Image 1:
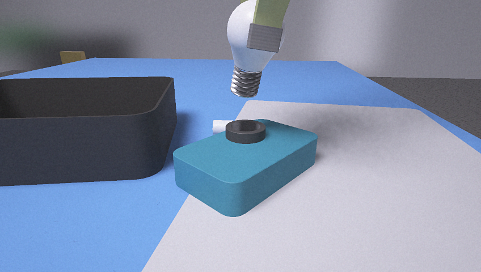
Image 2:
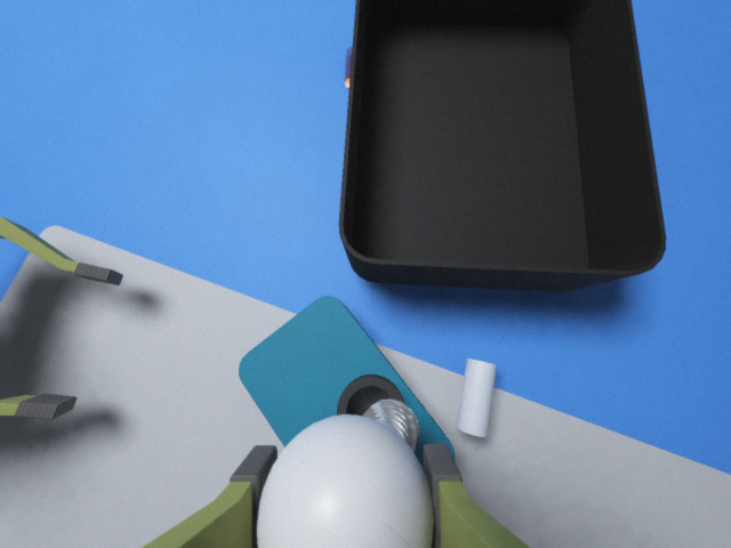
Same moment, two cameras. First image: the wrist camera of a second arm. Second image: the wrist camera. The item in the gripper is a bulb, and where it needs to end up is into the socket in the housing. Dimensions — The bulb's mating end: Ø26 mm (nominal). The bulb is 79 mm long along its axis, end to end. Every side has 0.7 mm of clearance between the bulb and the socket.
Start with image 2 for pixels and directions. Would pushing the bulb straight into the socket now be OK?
Not yet. Tilt the bulb's back end 16 degrees right and 7 degrees up in the image, pivoting on its leading end. Shift the bulb 9.7 mm left. Then slide it straight in.
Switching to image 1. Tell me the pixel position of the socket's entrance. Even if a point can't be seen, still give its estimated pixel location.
[245, 126]
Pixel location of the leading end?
[243, 91]
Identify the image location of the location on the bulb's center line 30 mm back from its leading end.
[250, 60]
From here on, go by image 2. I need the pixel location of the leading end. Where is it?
[391, 427]
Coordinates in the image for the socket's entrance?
[371, 412]
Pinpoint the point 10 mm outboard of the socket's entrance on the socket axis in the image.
[370, 417]
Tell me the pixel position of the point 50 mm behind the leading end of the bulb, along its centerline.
[353, 495]
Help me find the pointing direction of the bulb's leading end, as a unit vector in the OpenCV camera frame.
[0.31, 0.07, 0.95]
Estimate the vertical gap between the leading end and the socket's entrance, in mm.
30.4 mm
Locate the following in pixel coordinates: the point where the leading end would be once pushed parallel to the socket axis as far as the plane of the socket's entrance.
[389, 411]
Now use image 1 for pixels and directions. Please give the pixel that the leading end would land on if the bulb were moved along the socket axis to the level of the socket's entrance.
[243, 122]
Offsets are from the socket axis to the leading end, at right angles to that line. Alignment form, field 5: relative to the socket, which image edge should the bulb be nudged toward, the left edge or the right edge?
Right edge
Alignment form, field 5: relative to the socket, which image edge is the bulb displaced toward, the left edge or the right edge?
Left edge
